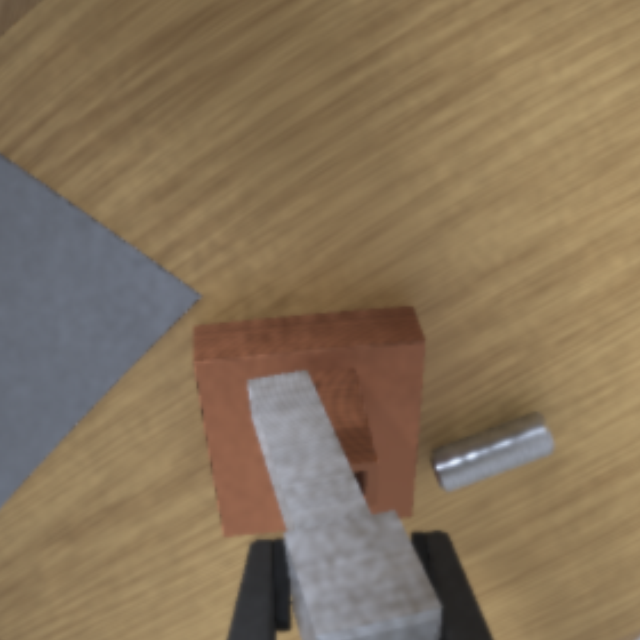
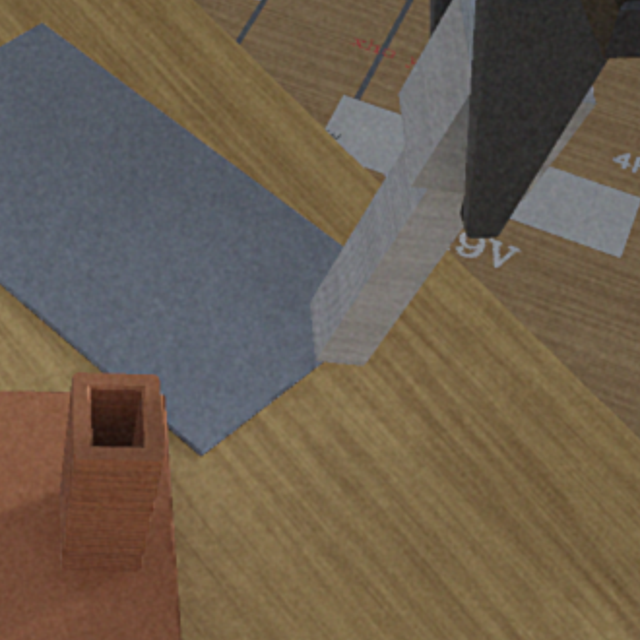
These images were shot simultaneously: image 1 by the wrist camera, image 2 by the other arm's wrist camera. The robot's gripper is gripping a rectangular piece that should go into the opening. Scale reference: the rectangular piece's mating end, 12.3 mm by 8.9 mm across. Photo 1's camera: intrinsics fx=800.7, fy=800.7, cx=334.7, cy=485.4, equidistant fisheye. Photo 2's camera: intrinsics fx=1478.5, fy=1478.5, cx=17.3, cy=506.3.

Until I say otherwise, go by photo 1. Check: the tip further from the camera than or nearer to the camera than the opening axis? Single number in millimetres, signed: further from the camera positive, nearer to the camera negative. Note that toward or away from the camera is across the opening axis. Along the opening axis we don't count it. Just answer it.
-40
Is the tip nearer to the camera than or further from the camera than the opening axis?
Nearer
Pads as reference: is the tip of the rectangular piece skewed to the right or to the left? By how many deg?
Left, 11 degrees
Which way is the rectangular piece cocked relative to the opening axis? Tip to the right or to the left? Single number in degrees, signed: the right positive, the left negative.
-8
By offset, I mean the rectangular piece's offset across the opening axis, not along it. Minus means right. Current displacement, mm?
10 mm
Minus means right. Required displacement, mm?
-10 mm
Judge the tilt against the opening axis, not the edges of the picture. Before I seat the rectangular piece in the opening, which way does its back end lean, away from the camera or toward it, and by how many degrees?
Toward the camera, by 7 degrees.
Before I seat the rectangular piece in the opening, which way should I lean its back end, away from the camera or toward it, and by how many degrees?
Away from the camera, by 7 degrees.
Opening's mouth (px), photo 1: (340, 488)
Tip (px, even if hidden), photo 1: (278, 392)
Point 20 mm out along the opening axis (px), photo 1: (351, 550)
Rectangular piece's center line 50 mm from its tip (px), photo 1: (339, 555)
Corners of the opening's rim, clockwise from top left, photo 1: (314, 477), (365, 472), (364, 498), (315, 503)
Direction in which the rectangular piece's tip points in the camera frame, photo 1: [-0.25, -0.61, 0.76]
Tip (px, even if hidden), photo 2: (335, 335)
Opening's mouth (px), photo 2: (117, 416)
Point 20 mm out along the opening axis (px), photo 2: (129, 343)
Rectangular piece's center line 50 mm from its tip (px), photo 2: (455, 153)
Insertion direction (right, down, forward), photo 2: [-0.04, 0.55, 0.83]
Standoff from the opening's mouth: 8 mm
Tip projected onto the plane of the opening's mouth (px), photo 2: (326, 362)
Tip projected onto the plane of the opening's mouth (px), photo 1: (275, 369)
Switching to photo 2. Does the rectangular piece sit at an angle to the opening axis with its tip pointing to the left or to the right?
Left
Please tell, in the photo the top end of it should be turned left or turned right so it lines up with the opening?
left
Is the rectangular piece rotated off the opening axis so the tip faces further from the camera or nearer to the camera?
Further
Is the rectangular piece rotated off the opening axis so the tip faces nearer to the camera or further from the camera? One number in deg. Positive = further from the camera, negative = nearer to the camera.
5
